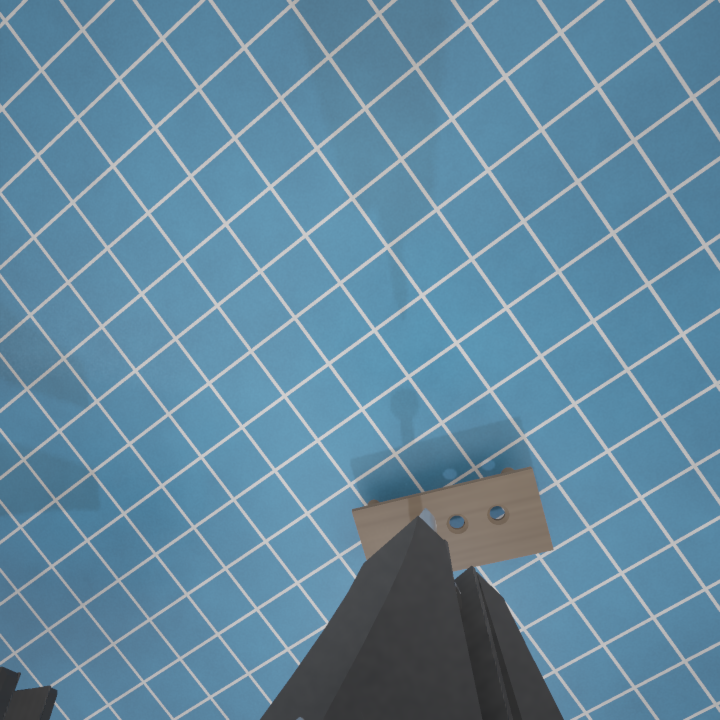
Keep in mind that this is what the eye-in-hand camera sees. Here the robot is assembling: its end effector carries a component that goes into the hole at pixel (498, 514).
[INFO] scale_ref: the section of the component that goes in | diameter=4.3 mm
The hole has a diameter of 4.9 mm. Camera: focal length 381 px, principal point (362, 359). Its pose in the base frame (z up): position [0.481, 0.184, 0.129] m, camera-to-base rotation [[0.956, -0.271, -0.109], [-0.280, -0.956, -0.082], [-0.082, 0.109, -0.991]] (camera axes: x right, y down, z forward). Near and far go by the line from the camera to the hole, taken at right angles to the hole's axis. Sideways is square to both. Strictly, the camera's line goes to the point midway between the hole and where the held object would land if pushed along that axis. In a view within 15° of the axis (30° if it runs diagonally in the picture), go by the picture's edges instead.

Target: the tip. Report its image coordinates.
(425, 509)
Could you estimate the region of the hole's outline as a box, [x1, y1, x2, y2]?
[490, 507, 506, 521]
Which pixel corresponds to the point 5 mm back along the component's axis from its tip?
(426, 518)
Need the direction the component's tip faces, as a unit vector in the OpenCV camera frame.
[0.13, -0.07, 0.99]
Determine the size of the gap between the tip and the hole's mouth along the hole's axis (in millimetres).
26 mm
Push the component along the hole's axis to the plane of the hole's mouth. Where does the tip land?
(418, 468)
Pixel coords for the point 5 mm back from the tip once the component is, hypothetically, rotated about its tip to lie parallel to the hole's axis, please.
(427, 519)
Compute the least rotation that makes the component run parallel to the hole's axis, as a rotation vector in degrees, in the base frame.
[3, 2, 0]
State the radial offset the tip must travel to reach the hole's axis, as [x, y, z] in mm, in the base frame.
[20.1, -20.8, 0.0]
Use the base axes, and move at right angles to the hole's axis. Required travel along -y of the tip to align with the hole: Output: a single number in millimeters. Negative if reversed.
21
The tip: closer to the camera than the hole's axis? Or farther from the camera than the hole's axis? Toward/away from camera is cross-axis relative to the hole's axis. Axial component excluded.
closer
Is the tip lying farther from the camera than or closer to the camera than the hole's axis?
closer
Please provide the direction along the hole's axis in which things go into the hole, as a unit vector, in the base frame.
[0.00, 0.00, -1.00]
